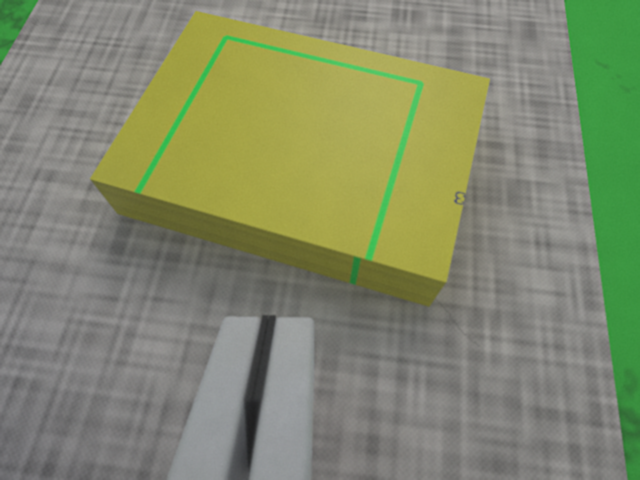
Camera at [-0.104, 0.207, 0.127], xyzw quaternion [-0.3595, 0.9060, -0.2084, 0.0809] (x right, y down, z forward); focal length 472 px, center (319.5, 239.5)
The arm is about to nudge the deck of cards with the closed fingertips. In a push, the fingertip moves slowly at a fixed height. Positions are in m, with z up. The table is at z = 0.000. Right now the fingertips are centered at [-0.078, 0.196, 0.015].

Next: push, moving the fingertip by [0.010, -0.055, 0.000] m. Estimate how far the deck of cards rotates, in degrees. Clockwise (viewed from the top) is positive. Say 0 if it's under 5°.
-28

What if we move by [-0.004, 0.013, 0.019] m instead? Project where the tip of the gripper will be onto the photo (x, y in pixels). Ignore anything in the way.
[225, 389]

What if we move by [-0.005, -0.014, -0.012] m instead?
[325, 330]
